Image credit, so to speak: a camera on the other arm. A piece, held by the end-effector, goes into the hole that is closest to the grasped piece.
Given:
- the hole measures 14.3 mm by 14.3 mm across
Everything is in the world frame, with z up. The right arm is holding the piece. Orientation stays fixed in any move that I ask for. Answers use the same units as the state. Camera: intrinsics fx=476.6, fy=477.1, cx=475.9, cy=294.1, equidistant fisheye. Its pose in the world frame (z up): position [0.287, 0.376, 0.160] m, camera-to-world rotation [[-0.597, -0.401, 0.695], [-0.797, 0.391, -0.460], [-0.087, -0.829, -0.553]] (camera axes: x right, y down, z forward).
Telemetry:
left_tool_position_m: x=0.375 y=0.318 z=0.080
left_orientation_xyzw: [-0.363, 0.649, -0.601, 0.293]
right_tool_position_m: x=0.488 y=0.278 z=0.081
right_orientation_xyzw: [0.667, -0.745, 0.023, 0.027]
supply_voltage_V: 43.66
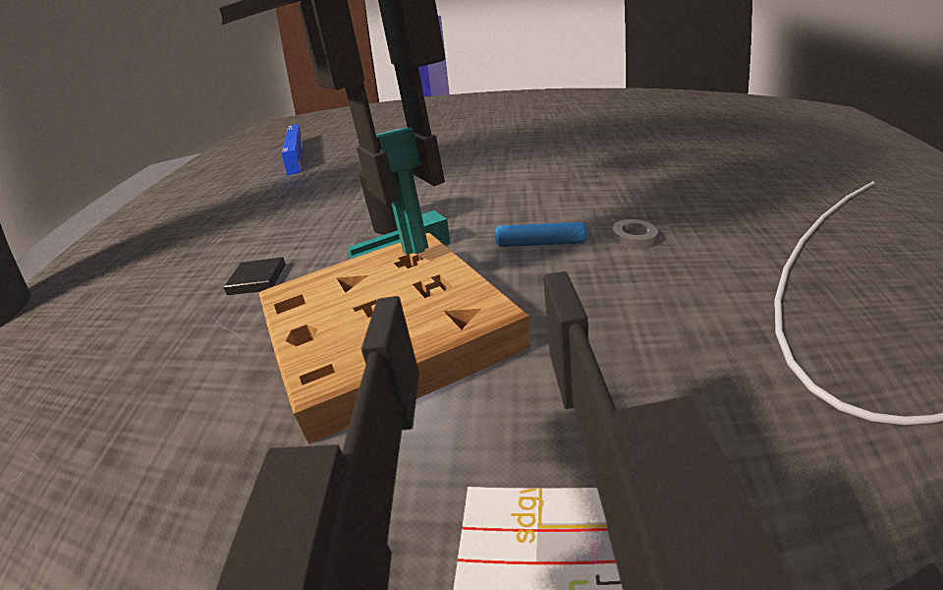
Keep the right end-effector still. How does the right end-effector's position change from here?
x=0.000 y=0.000 z=0.000
